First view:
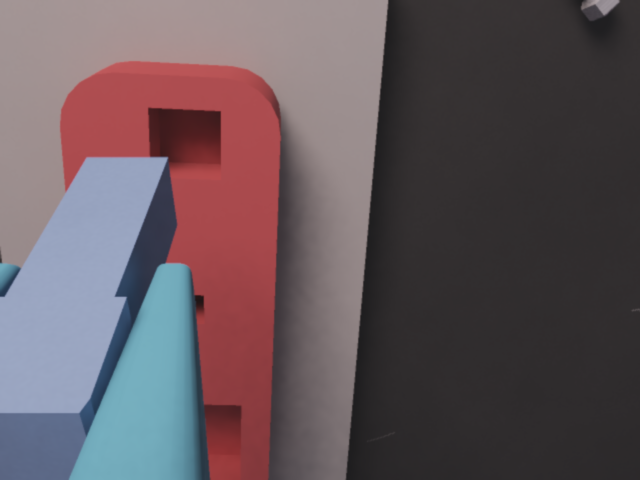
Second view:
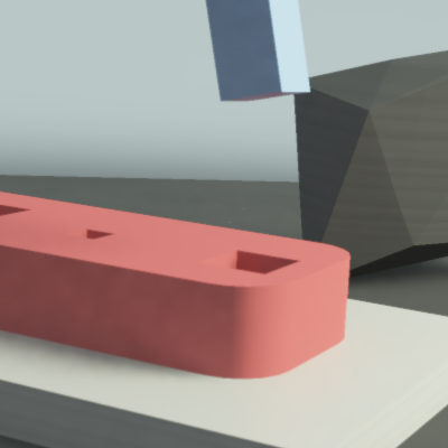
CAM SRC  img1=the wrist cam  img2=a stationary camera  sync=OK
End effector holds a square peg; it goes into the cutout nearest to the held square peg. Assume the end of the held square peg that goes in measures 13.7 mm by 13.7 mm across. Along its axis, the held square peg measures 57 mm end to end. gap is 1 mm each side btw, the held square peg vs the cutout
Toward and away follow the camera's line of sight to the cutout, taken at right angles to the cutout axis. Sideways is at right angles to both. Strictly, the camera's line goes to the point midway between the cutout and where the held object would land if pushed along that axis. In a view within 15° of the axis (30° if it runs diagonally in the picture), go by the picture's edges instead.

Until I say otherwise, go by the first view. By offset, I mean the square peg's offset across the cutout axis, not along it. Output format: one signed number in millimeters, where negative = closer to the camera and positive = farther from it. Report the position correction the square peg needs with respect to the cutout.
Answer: -2.5
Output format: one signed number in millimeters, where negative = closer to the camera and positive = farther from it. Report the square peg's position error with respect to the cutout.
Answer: 2.5
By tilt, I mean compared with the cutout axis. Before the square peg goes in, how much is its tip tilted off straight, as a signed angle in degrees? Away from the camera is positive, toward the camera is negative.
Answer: -12°
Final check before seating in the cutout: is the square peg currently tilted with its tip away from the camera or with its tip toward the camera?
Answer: It is tilted with its tip 12° toward the camera.
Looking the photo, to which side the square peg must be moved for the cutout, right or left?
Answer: Right
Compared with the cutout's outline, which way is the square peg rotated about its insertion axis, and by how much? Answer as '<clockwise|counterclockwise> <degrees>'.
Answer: counterclockwise 4
